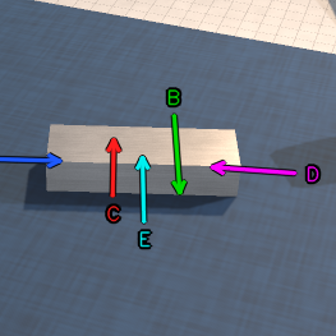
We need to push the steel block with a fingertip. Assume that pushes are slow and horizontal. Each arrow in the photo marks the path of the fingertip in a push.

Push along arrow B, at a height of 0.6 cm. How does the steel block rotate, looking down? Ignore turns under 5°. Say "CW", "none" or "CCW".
CW
